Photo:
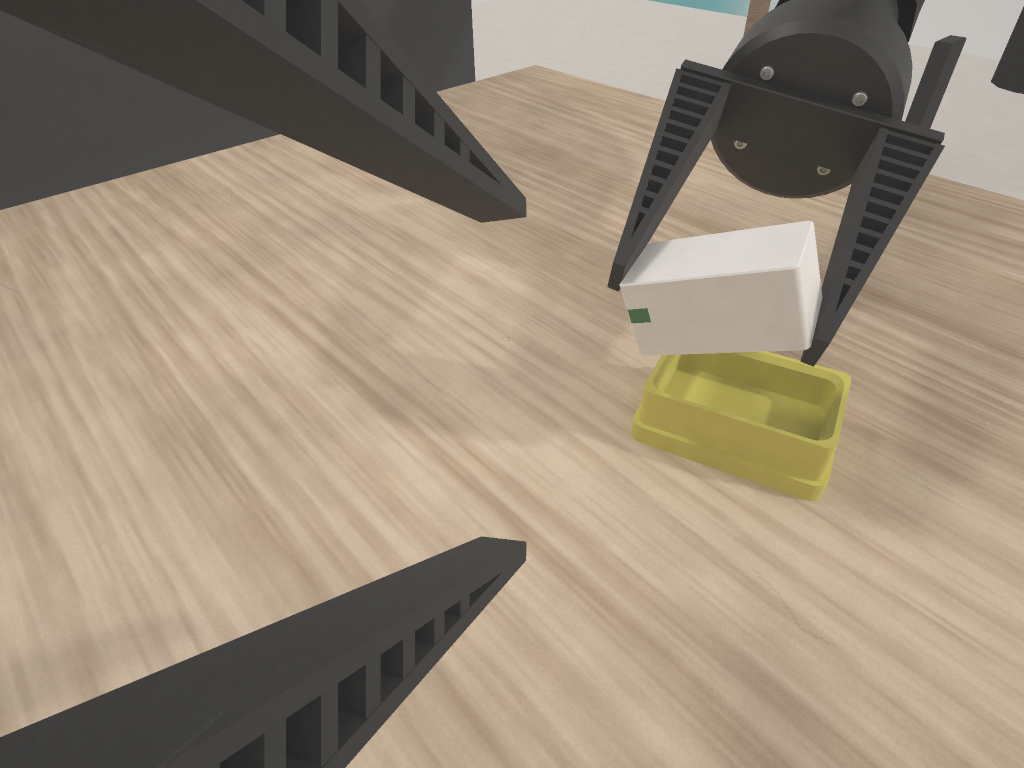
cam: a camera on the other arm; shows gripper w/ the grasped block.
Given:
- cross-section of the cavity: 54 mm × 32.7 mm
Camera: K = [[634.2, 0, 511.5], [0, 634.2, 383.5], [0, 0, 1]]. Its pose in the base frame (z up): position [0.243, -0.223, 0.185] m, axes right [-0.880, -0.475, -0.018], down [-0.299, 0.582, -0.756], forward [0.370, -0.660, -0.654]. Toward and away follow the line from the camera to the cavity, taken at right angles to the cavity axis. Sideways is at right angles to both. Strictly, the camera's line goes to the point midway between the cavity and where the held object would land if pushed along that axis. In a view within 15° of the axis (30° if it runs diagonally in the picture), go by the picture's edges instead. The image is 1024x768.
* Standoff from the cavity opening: 25.8 mm
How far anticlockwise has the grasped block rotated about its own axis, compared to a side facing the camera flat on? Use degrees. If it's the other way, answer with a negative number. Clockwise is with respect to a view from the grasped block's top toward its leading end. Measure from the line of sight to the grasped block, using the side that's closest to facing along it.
-18
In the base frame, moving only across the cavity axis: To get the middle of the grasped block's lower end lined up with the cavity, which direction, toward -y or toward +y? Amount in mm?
-y, 9.8 mm
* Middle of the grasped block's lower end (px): [728, 328]
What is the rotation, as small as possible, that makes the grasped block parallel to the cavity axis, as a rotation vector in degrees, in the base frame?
[1, -21, 0]
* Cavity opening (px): [747, 382]
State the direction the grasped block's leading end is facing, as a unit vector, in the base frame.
[-0.36, -0.01, -0.93]
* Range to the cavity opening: 23.0 cm
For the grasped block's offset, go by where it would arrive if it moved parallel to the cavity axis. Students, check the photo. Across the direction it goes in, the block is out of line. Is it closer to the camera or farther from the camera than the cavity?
Closer
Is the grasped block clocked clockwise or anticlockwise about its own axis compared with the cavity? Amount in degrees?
Anticlockwise, 1°
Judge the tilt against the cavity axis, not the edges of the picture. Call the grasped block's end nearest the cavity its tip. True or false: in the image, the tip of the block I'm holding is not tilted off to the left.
True
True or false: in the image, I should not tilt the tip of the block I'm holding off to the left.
False
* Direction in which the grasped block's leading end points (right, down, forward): [0.34, 0.81, 0.49]
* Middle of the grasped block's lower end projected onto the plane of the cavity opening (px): [712, 390]
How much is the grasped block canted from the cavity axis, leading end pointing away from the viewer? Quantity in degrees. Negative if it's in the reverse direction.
-1
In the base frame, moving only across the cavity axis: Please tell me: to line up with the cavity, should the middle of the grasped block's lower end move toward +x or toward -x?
-x
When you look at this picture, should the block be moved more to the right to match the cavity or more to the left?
right
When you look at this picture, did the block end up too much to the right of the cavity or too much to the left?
left
